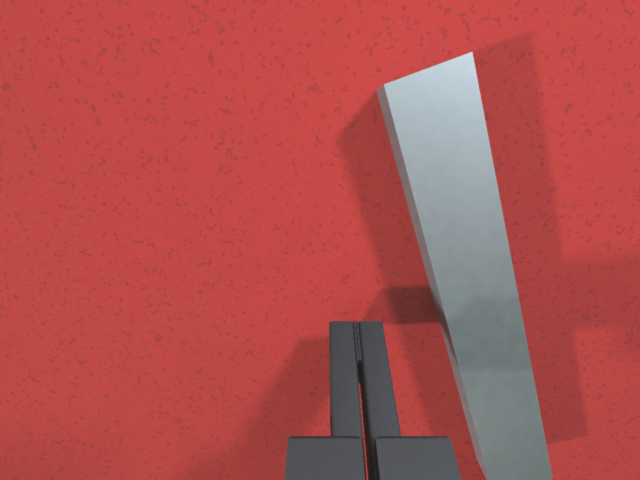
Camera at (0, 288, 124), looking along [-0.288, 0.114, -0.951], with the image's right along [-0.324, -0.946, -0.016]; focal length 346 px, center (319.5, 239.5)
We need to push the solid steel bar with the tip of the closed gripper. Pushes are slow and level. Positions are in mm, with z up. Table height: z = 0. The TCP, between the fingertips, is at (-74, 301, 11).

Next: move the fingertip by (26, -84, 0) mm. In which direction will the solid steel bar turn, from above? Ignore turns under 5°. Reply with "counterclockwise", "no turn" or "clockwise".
clockwise

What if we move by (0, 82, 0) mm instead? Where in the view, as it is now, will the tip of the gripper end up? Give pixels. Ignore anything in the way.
(160, 389)

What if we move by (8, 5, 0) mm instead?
(334, 319)

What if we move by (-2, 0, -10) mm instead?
(354, 324)

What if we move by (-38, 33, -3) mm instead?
(306, 423)

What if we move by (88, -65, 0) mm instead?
(486, 11)
